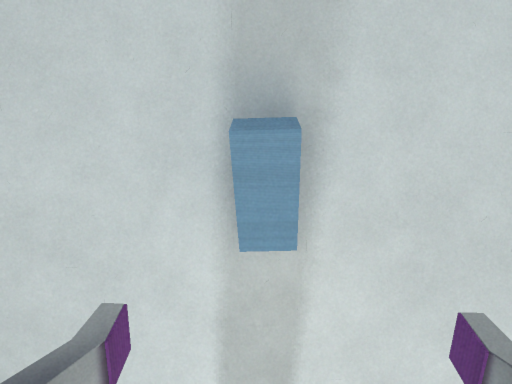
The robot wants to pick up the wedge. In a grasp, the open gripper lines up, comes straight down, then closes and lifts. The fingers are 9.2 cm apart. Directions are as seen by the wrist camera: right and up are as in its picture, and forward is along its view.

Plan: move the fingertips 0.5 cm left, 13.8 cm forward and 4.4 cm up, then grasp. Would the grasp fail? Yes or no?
Yes

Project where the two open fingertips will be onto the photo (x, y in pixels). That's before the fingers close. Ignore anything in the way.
(187, 182) and (340, 186)

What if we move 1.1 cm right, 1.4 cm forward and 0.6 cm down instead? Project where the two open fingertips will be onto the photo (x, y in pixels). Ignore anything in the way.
(175, 333) and (466, 340)

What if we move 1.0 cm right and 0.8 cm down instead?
(164, 354) and (487, 363)

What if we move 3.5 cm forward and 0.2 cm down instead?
(157, 301) and (409, 308)

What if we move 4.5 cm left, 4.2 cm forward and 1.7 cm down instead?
(42, 336) and (283, 342)

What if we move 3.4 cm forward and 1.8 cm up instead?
(156, 248) and (410, 255)
